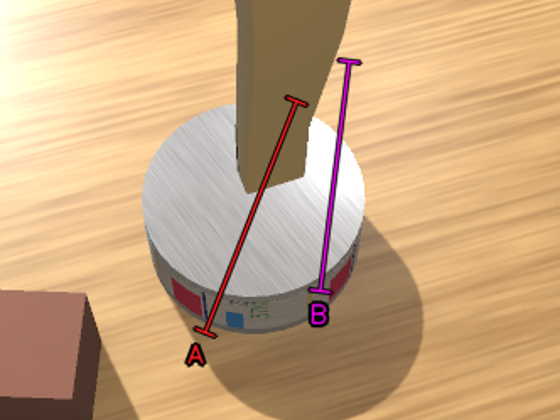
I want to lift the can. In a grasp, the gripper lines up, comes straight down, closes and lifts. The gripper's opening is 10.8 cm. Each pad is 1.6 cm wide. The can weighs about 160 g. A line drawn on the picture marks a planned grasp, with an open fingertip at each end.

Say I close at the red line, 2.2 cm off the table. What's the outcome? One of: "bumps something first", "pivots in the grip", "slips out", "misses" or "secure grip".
secure grip
